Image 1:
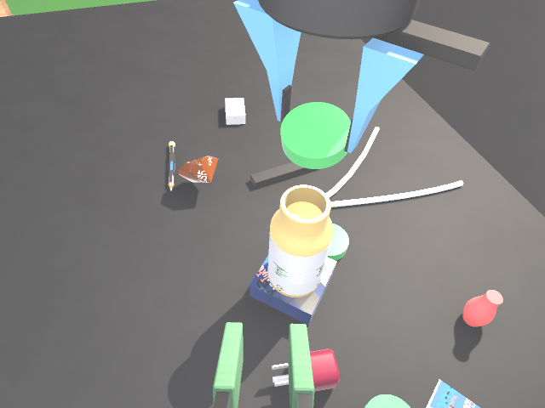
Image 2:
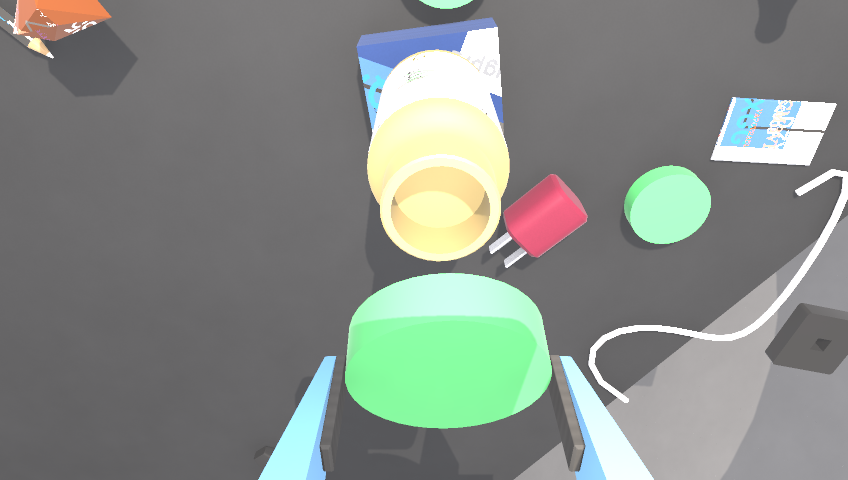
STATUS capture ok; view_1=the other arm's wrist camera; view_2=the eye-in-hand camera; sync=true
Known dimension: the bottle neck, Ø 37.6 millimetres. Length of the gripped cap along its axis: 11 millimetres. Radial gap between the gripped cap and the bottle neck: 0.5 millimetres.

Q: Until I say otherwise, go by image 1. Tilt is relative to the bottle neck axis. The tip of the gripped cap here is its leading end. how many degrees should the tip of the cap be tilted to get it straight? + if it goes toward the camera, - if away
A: +14°

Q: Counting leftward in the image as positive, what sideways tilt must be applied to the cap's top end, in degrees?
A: -5°

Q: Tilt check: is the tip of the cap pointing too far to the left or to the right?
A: right

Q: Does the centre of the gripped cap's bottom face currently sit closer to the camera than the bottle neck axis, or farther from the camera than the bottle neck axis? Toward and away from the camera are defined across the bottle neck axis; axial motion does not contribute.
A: farther

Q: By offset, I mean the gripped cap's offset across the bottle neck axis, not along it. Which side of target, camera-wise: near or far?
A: Far.
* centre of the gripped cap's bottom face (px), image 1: (315, 140)
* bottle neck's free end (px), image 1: (305, 202)
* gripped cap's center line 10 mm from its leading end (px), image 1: (315, 130)
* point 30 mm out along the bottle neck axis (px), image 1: (310, 174)
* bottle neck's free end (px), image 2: (440, 212)
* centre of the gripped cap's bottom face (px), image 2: (445, 334)
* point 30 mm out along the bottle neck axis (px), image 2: (443, 266)
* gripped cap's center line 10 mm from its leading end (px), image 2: (447, 375)
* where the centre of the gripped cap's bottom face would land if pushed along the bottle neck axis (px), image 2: (439, 208)
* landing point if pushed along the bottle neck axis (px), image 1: (306, 201)
